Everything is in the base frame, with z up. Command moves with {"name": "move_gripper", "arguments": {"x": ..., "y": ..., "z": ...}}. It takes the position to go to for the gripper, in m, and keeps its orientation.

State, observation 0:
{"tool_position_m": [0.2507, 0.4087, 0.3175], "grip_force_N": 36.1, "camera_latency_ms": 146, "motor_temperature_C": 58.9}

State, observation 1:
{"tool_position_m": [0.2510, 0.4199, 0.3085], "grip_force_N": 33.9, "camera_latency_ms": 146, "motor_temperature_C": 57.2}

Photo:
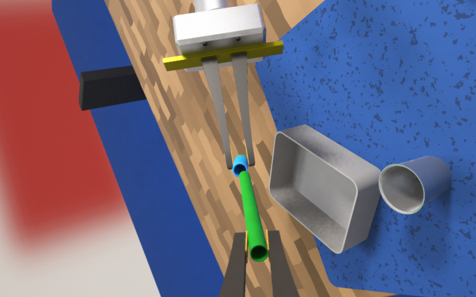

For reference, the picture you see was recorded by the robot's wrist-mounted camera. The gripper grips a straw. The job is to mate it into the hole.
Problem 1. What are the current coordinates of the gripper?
[0.2510, 0.4199, 0.3085]
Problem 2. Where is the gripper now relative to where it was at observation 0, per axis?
[0.0003, 0.0112, -0.0090]
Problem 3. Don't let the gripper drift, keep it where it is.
{"name": "move_gripper", "arguments": {"x": 0.2510, "y": 0.4199, "z": 0.3085}}
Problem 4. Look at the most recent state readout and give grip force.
33.9 N
